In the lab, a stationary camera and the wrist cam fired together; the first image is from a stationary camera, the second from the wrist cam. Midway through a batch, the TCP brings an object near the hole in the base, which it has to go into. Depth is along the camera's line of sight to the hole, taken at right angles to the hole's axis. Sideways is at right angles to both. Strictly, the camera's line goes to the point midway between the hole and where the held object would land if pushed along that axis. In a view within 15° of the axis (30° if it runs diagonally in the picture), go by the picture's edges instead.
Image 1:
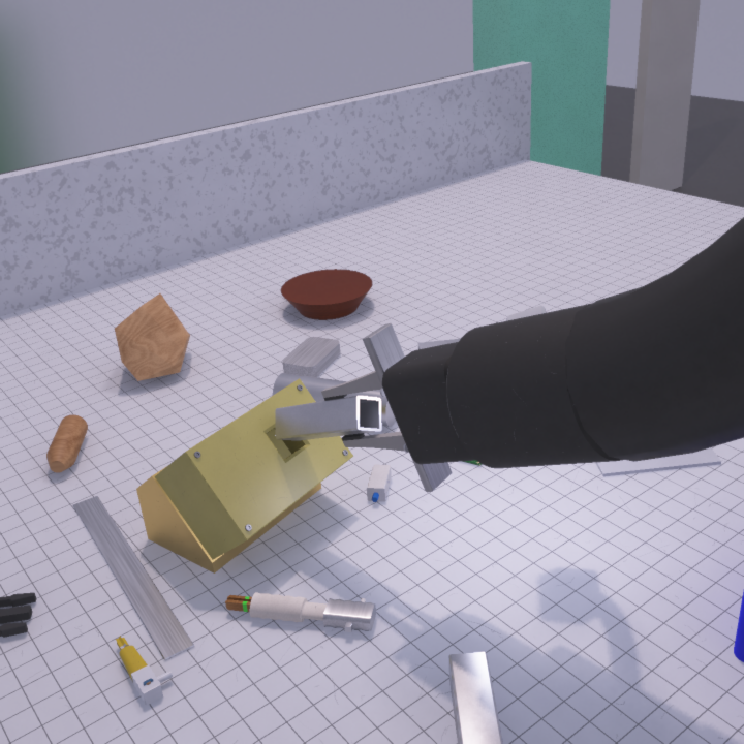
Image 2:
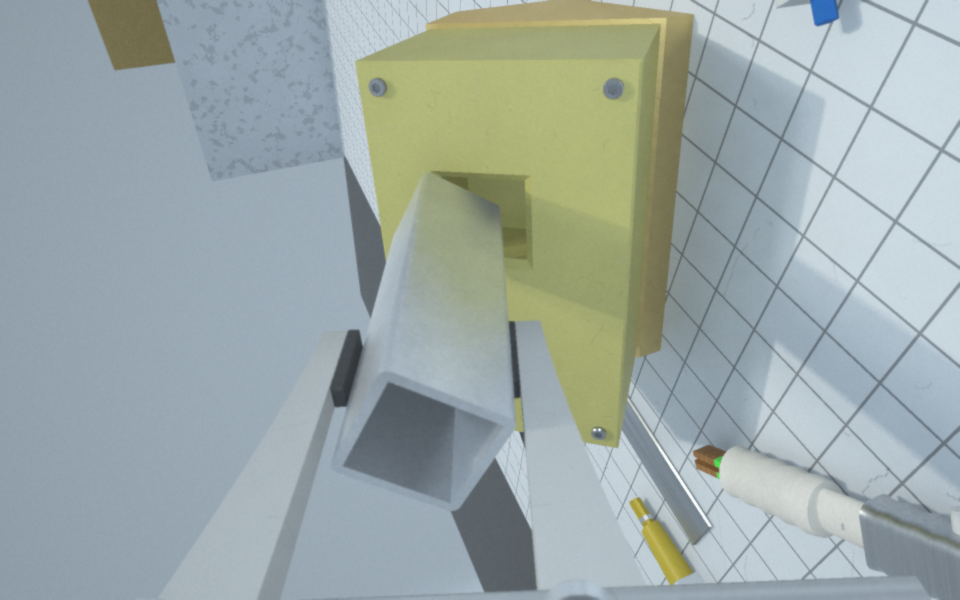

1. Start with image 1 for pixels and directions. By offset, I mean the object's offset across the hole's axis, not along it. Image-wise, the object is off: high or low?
High
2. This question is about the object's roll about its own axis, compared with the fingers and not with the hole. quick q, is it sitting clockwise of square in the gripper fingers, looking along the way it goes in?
yes
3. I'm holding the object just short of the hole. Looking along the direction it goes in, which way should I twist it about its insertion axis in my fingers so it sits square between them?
Counterclockwise
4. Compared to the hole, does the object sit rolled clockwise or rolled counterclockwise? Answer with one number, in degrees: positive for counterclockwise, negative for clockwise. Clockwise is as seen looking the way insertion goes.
-30
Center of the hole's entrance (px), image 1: [287, 438]
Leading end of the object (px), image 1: [287, 424]
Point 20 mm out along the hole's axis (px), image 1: [302, 427]
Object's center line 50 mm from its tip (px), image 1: [341, 417]
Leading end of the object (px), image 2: [446, 224]
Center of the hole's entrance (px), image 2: [482, 221]
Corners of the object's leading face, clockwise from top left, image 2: [424, 170], [502, 207], [465, 274], [390, 241]
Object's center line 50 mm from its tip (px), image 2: [432, 345]
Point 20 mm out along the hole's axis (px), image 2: [454, 258]
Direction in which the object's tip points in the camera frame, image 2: [0.00, -0.51, 0.86]
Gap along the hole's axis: 6.5 mm
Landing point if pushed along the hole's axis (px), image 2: [455, 213]
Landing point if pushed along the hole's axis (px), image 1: [282, 428]
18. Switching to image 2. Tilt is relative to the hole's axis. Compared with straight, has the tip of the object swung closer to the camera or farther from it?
farther
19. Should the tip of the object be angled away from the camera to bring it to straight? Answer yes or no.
no
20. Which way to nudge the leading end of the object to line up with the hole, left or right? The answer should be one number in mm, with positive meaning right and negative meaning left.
+6.4
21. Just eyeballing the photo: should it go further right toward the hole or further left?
It should go further right.
